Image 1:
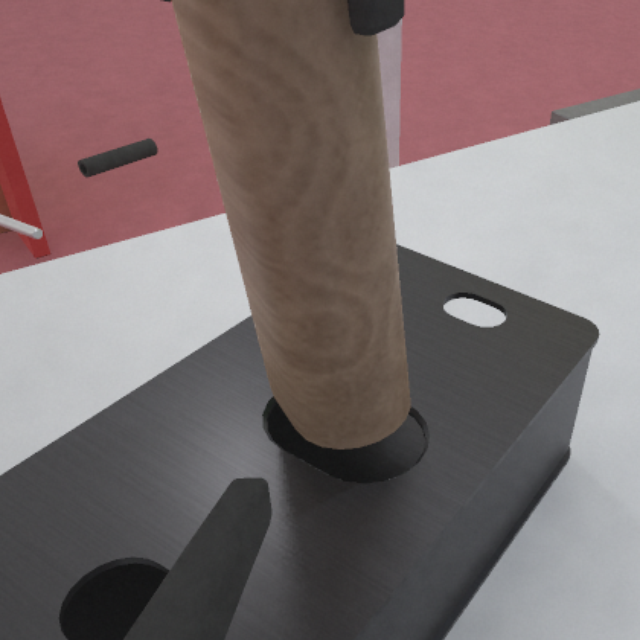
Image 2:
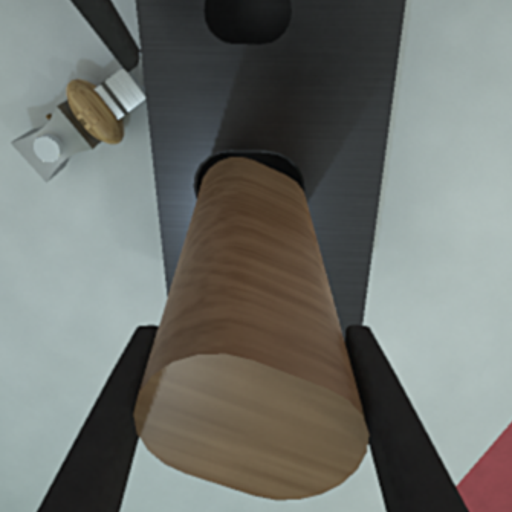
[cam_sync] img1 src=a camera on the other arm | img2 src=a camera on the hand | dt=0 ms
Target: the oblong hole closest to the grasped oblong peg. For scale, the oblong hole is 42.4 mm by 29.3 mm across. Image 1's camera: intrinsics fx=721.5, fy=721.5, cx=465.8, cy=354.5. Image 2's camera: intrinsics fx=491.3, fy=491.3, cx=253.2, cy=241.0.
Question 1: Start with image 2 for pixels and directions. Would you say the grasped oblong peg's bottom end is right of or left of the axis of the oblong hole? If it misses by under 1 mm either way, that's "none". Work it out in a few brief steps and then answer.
Leading end at (253, 201), oblong hole at (248, 188)
Gap along the axis ≈ 9.4 mm
Pushed straight in, it lands at (255, 191)
Its miss has a component of 7.3 px right
Scale that way ≈ 2.51 px/mm
Offset = 7.3 / 2.51 = 2.9 mm
=> right

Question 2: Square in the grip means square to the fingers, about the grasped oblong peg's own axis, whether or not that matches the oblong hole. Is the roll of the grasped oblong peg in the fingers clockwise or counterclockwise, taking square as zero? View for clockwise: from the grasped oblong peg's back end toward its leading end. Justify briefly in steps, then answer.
Across its leading end, its midline runs from (203, 179) to (301, 222)
Square in the fingers, that would run from (199, 201) to (307, 201)
So it's rolled about 25° clockwise
=> clockwise

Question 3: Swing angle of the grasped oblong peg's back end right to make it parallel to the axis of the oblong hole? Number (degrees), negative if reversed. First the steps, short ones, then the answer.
Leading end at (253, 201)
50 mm back along its center line: (253, 262)
If it were straight, that would be at (241, 271)
The difference has a component of 10.4 px right
At about 3.43 px/mm, that's 10.4 / 3.43 = 3.0 mm
Its back end leans asin(3.0 / 50) = 3° that way, so its leading end points left
=> -3

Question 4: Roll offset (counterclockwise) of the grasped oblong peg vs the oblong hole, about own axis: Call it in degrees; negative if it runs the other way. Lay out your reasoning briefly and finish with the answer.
Across its leading end, its midline runs from (203, 179) to (301, 222)
Matched to the oblong hole, that would run from (199, 201) to (307, 201)
So it's rolled about 25° clockwise
=> -25

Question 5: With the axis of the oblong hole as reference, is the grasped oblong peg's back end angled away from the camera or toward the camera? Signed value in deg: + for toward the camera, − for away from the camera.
4
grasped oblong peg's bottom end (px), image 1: (339, 390)
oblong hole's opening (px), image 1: (345, 424)
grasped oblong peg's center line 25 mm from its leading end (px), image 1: (324, 307)
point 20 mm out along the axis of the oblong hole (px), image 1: (343, 363)
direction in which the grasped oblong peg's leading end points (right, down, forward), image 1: [0.02, 0.77, 0.64]
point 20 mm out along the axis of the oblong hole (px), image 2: (244, 210)
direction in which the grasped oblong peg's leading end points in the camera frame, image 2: [0.00, -0.43, 0.90]
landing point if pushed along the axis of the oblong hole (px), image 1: (340, 417)
